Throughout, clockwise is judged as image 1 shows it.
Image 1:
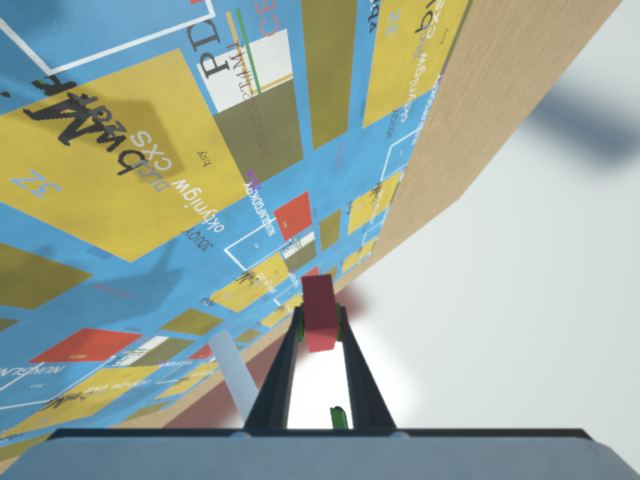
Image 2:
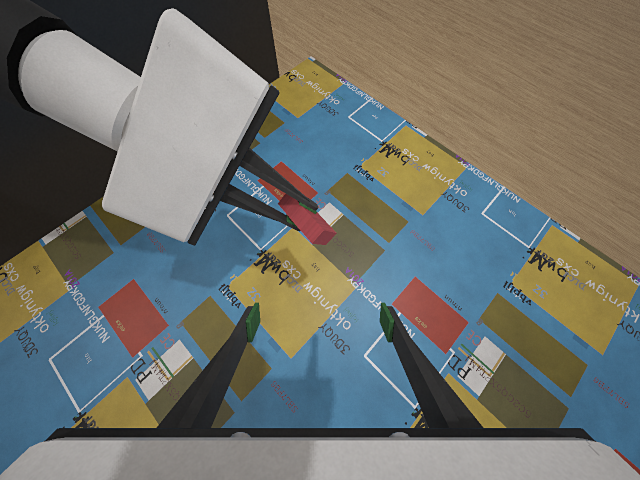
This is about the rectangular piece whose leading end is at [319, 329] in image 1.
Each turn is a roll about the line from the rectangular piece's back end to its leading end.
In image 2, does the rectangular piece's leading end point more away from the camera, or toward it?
toward

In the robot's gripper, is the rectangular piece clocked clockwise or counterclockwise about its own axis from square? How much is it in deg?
counterclockwise, 6.4°
